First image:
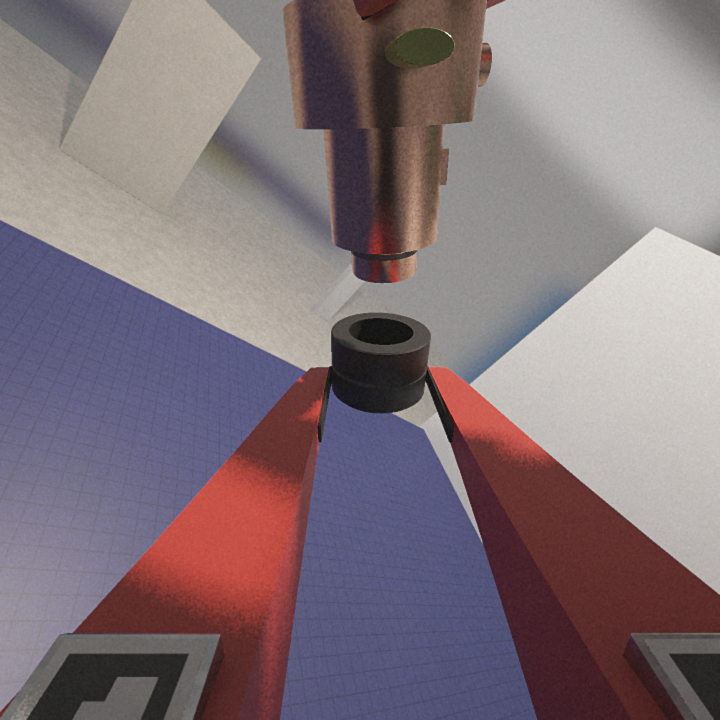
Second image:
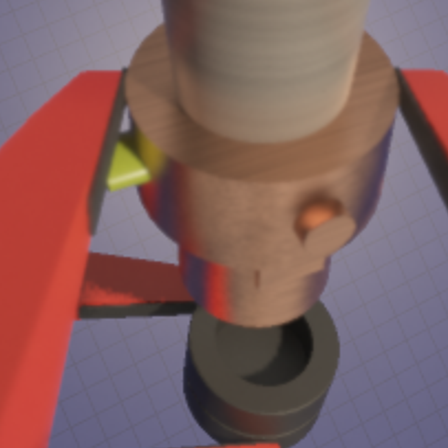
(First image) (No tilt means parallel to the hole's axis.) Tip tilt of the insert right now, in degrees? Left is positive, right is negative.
-3°
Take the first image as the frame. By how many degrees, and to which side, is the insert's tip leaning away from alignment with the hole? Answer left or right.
3 degrees, right
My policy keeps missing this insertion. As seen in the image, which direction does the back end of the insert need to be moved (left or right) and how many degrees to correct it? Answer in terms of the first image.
Right, 3 degrees
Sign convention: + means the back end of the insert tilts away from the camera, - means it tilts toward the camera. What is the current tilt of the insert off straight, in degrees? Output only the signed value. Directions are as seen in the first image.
-5
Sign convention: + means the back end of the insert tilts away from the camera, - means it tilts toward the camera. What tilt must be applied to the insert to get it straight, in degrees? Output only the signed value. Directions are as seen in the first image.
+5
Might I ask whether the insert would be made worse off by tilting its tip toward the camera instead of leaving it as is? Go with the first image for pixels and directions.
No
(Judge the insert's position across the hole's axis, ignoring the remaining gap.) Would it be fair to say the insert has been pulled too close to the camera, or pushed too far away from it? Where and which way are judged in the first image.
pulled
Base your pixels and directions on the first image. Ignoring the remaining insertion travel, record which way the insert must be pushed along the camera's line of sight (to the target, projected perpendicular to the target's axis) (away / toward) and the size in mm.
Away, 5 mm
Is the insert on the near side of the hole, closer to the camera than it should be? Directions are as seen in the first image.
Yes
